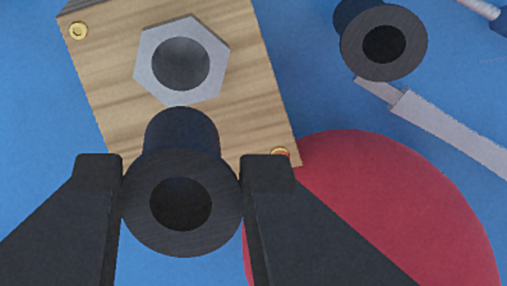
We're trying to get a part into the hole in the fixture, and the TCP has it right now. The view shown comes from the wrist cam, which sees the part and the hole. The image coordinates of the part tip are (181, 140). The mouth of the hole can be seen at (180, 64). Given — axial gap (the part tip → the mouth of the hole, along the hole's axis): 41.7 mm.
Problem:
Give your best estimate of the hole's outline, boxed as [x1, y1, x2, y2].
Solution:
[151, 36, 210, 91]

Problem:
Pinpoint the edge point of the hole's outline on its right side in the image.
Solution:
(210, 66)

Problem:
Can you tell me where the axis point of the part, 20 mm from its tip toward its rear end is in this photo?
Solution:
(180, 189)

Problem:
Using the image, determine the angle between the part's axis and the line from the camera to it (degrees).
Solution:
26.5°

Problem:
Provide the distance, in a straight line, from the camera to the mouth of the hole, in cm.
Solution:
17.1 cm

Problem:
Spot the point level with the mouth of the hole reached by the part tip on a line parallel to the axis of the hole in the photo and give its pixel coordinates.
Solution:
(185, 69)

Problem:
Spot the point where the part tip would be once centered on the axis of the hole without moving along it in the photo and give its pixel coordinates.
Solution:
(174, 133)

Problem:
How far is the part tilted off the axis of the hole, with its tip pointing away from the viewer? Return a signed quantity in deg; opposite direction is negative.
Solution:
+1.8

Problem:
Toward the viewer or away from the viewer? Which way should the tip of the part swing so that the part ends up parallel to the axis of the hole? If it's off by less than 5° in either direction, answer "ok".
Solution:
ok

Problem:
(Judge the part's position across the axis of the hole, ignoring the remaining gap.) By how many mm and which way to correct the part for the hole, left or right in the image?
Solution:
2 mm left

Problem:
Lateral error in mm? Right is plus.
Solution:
2 mm

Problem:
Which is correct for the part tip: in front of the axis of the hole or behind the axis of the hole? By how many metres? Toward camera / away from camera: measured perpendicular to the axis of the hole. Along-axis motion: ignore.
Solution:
Behind, 0.002 m

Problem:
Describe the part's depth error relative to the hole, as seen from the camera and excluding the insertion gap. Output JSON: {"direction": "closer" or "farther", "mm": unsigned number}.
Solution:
{"direction": "farther", "mm": 2}
